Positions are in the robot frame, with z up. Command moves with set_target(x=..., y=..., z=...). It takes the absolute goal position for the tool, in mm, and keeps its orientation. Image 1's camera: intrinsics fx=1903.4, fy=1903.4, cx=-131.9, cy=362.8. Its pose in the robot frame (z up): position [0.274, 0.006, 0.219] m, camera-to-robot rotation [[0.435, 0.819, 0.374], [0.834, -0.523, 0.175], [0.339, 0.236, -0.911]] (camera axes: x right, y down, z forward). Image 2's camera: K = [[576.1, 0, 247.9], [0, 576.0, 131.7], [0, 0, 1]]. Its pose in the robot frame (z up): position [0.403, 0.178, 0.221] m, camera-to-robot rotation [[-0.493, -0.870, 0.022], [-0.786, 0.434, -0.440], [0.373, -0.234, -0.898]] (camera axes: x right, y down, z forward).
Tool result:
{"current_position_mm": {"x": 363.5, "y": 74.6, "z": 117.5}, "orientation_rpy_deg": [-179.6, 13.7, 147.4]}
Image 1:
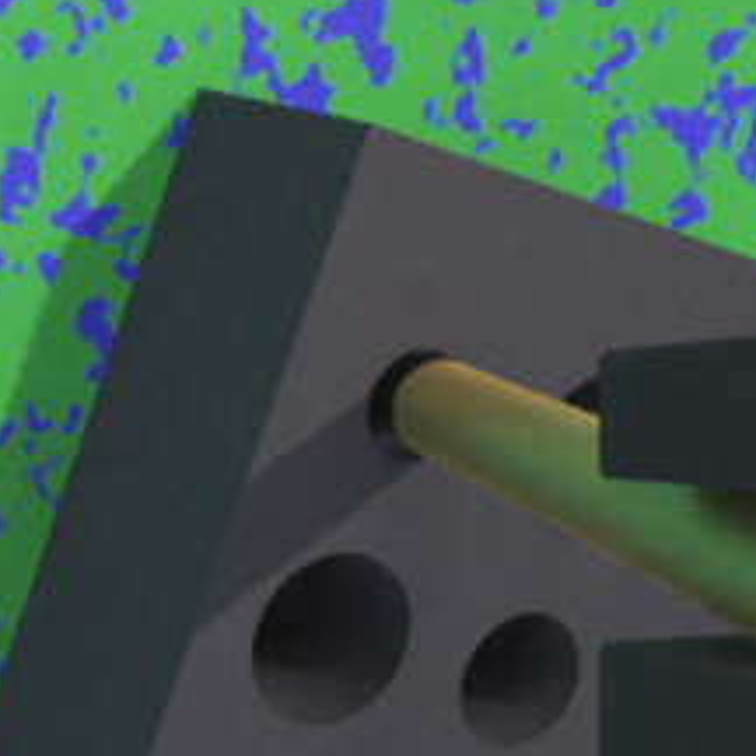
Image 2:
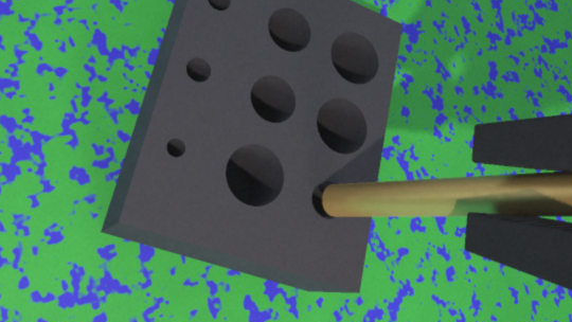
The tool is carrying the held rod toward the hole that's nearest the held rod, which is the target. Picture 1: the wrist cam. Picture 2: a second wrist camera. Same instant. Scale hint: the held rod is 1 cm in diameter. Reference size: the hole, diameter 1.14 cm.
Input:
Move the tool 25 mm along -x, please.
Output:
set_target(x=338.5, y=74.6, z=117.5)
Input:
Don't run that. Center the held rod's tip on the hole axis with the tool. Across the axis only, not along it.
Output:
set_target(x=363.9, y=74.1, z=117.5)
